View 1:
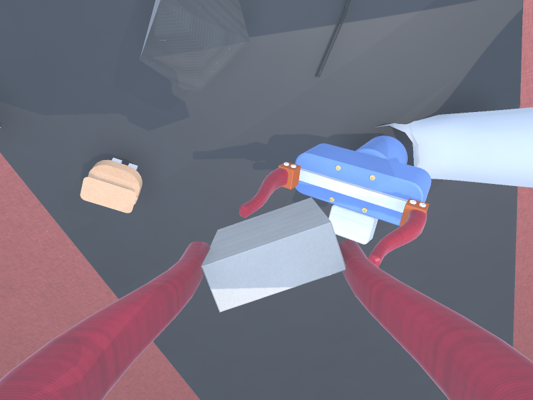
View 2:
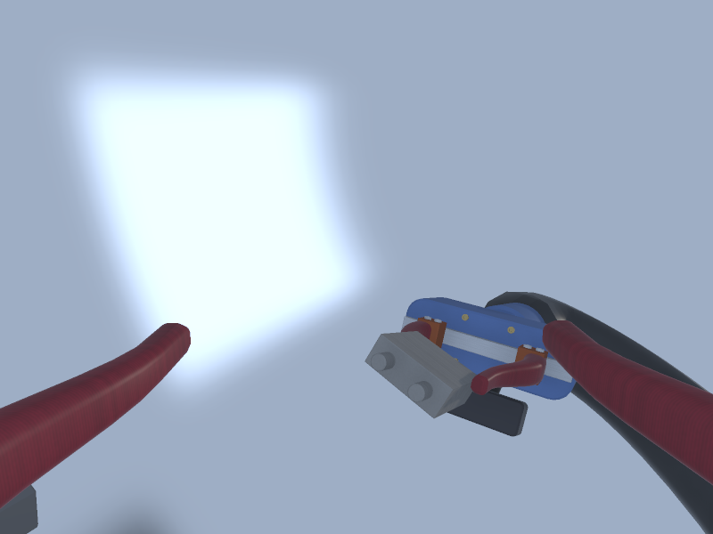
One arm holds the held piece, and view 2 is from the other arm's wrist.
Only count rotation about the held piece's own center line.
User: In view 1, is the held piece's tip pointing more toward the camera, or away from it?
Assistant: away
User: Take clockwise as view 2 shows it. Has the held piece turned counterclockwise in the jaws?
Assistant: no
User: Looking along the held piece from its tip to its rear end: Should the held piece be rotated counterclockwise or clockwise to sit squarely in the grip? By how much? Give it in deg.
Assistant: 19° counterclockwise
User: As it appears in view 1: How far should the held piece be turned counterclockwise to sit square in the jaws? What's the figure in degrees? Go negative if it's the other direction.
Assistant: -19
